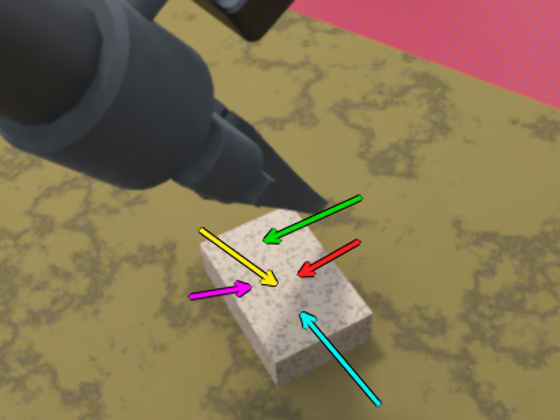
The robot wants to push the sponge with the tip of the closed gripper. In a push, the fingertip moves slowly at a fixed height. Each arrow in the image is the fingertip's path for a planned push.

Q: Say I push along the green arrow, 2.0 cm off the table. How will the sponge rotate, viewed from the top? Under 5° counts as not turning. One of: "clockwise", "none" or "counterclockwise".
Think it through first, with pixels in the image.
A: The push goes from [359, 198] to [266, 240].
In the image, it goes mostly left.
The center of mass is at [284, 290]. Projected to the push's height, it's at [283, 283].
The push's line passes above the center of mass.
Pushing left, above the center of mass, turns it counterclockwise.
Answer: counterclockwise
